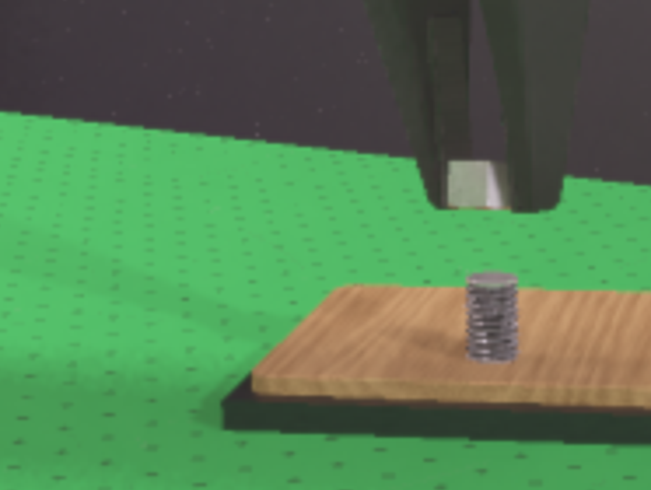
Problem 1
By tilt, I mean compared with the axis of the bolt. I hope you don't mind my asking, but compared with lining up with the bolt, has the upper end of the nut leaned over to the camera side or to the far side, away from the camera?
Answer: Far side

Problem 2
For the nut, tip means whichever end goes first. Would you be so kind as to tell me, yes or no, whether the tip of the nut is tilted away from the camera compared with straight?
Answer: No

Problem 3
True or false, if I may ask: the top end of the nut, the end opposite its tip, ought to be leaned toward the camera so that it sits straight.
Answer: True

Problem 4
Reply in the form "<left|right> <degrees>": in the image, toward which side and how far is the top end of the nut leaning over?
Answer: right 4
